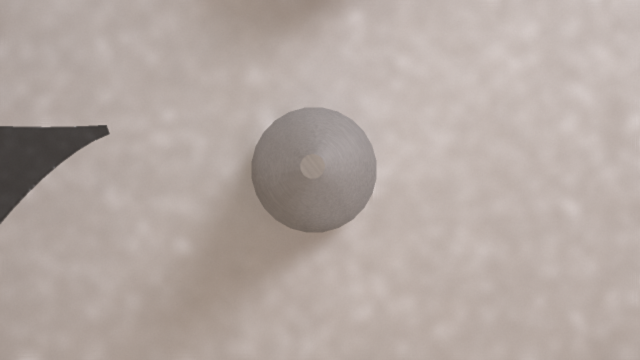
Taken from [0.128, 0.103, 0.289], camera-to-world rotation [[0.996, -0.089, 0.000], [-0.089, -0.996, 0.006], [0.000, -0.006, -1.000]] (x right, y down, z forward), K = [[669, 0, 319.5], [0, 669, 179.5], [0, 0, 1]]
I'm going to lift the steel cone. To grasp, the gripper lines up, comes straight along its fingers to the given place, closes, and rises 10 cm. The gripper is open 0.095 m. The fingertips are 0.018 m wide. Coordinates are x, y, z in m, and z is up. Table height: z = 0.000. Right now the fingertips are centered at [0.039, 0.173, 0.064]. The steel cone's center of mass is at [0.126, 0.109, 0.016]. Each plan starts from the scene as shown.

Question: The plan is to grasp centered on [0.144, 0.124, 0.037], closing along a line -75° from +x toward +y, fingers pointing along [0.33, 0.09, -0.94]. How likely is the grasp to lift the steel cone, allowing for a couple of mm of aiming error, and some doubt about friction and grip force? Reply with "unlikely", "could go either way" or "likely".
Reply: unlikely

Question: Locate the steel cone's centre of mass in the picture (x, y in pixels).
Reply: [313, 169]

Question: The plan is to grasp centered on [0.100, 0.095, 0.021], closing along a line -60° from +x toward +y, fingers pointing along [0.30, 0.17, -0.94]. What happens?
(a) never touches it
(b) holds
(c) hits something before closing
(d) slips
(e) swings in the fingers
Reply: a
